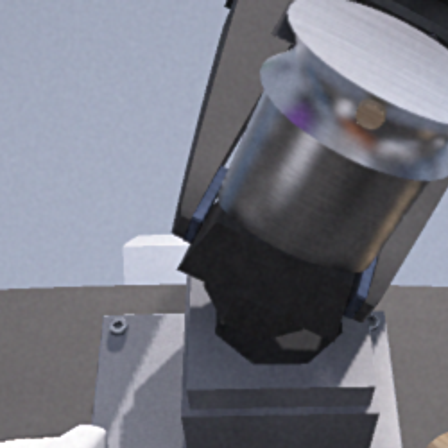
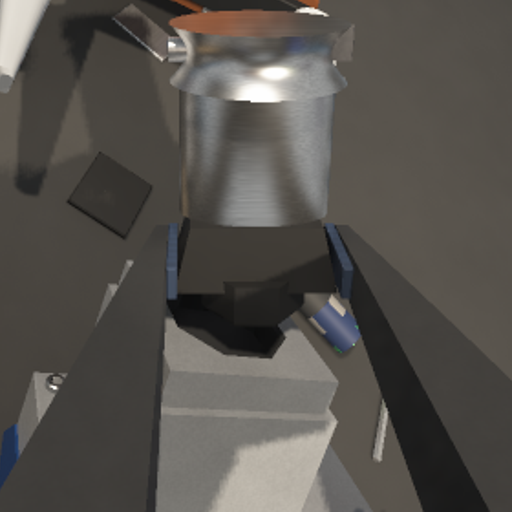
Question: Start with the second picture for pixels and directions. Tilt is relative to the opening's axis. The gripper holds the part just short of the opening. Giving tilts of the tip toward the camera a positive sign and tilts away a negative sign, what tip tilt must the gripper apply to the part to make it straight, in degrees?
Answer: +11°

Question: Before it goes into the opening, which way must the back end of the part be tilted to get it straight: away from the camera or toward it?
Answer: The back end must be tilted 11° away from the camera.

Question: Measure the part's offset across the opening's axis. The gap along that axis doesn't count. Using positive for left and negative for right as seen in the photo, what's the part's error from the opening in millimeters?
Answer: -4 mm

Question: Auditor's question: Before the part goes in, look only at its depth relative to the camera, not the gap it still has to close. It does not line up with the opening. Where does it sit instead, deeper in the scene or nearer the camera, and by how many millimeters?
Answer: Deeper in the scene, 3 mm

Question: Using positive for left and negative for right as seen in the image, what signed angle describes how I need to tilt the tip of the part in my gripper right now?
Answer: 16°

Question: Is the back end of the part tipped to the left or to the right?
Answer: left

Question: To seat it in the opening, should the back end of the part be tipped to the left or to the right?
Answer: right
